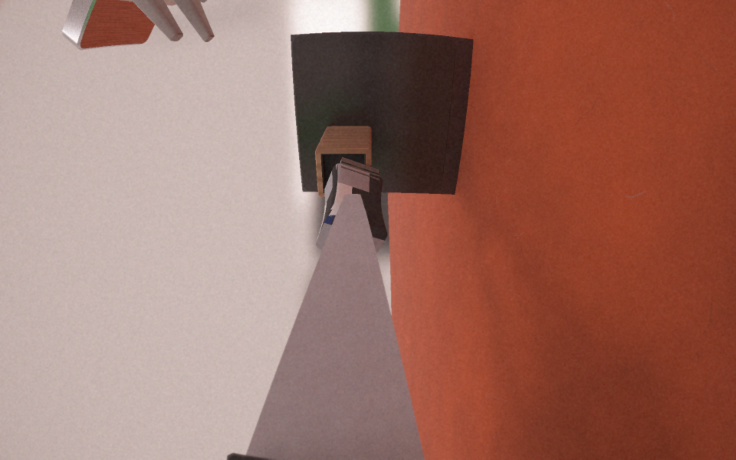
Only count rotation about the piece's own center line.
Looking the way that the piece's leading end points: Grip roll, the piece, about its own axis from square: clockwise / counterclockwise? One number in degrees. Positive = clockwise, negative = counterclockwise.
+22

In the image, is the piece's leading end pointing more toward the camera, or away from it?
Away
